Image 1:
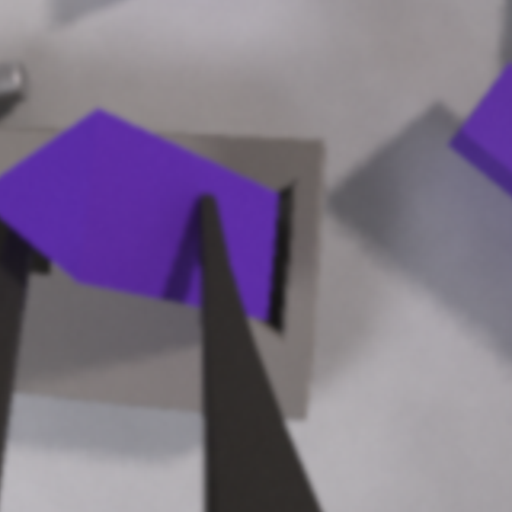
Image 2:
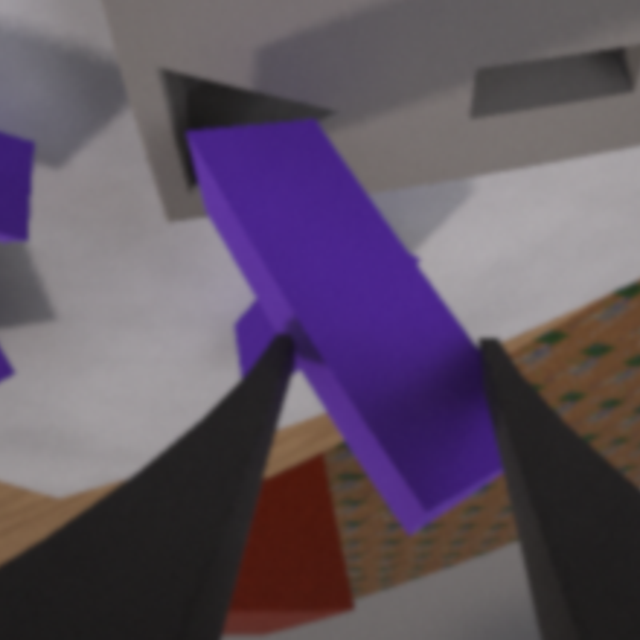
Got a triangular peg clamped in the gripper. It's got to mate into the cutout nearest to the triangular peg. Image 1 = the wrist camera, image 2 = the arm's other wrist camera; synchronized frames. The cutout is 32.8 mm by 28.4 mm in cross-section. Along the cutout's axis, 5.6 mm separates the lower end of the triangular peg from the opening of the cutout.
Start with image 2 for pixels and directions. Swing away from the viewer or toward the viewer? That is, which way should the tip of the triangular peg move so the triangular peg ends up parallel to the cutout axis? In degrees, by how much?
Away, 6°
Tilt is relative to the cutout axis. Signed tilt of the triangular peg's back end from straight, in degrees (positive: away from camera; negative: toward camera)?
+6°
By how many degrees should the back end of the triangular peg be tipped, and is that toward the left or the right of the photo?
21°, toward the left.
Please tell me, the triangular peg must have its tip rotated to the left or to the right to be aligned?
To the right.
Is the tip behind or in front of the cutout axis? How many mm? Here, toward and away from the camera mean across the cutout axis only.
Behind, 0.4 mm
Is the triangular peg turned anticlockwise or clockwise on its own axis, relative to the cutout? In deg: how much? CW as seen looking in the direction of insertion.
0°
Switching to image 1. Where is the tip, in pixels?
(239, 255)
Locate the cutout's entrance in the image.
(243, 257)
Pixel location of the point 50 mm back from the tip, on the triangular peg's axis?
(108, 213)
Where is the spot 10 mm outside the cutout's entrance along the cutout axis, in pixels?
(239, 257)
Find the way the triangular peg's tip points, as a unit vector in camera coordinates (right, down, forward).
[0.57, 0.18, 0.80]
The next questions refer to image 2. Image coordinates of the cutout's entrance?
(231, 129)
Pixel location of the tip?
(237, 155)
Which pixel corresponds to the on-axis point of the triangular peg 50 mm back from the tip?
(397, 404)
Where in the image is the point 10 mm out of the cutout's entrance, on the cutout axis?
(237, 175)
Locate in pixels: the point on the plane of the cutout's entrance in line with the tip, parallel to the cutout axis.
(234, 130)
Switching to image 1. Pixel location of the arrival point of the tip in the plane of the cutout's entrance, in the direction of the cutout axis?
(242, 255)
